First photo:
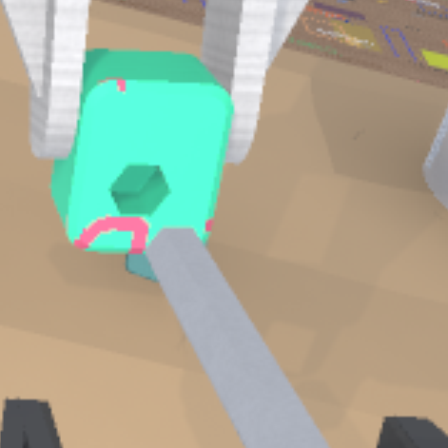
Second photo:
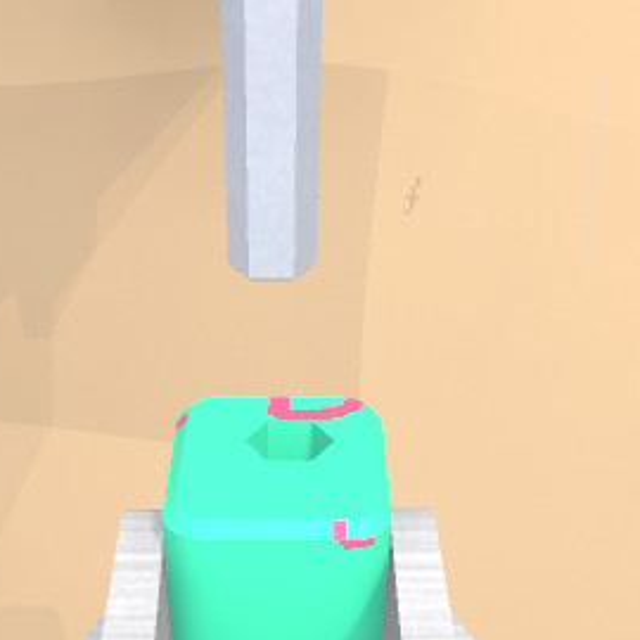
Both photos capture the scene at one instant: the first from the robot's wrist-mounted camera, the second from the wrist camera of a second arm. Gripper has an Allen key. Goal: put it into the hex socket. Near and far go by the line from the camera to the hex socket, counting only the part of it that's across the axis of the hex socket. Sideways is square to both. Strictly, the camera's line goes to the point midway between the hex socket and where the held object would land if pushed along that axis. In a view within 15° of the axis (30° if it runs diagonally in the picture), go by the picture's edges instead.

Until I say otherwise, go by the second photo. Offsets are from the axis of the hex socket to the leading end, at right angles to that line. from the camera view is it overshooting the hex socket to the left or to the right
to the left
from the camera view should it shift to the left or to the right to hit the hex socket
to the right
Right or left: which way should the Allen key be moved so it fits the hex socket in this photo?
right
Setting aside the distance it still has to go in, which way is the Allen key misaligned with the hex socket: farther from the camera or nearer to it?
Farther
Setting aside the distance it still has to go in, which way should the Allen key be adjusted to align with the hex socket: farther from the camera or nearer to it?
Nearer
